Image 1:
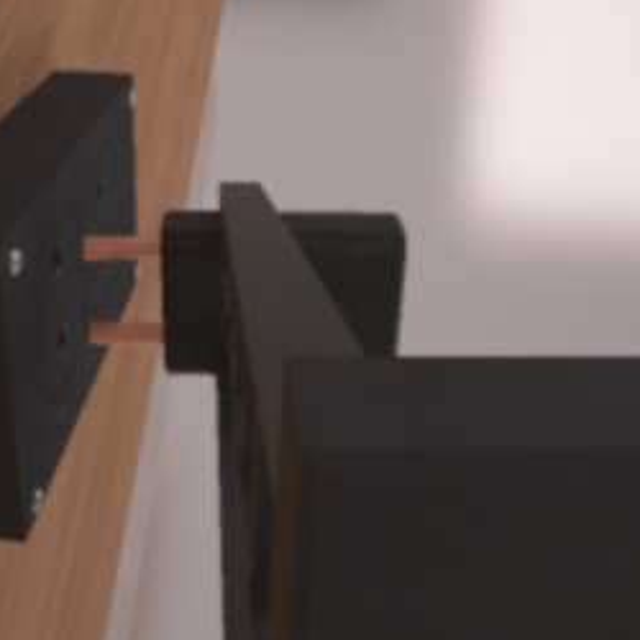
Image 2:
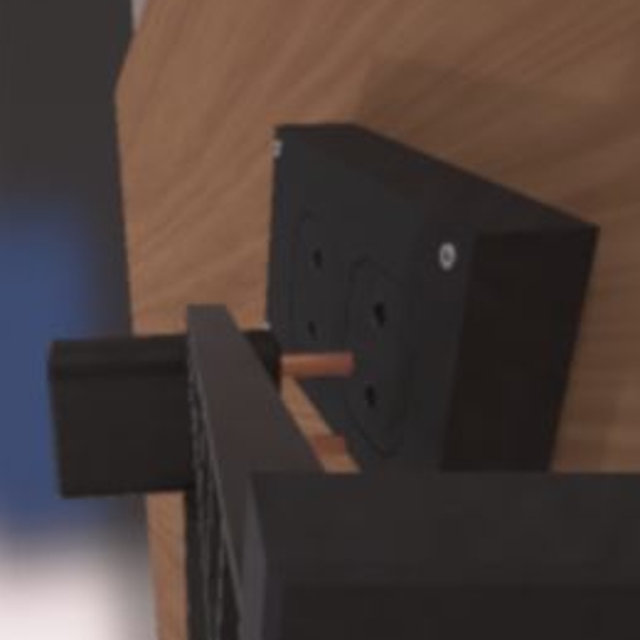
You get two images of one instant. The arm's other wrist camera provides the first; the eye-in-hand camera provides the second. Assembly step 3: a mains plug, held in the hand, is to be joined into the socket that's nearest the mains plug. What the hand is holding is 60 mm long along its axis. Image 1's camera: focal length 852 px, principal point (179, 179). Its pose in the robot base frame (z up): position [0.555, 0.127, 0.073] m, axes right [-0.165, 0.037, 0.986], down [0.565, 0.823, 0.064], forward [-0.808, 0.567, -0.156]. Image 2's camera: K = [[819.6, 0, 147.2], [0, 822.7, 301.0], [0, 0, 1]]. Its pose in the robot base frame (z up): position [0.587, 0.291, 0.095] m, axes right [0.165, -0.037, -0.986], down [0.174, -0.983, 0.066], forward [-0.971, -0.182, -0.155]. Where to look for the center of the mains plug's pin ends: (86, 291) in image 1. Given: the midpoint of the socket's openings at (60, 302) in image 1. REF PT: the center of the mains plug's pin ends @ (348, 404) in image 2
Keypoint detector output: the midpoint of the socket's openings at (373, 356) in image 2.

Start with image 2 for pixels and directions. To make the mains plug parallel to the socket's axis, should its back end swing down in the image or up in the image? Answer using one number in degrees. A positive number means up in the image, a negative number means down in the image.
-2
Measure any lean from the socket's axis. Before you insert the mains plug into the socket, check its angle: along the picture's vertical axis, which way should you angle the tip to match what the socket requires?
Up
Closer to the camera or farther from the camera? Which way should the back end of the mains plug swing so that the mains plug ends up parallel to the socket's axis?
closer
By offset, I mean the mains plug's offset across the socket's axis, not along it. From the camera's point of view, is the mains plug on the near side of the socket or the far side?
The near side.
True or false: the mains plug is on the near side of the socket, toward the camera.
True
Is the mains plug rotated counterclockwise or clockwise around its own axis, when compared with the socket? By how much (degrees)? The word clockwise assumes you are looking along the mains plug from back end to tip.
1° clockwise
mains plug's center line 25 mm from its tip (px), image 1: (213, 293)
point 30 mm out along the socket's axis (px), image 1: (203, 314)
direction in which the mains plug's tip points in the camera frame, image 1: [-1.00, -0.01, 0.08]
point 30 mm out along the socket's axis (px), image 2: (234, 368)
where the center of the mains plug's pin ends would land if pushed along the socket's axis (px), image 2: (383, 401)
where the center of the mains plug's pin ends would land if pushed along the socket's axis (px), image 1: (49, 287)
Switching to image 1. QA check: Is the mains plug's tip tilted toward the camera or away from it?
The tip is tilted 4° toward the camera.
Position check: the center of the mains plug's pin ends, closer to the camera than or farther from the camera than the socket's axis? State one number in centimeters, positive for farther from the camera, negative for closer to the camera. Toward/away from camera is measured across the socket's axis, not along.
-0.9
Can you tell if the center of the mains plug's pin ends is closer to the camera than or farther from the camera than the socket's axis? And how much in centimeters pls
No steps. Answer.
0.9 cm closer
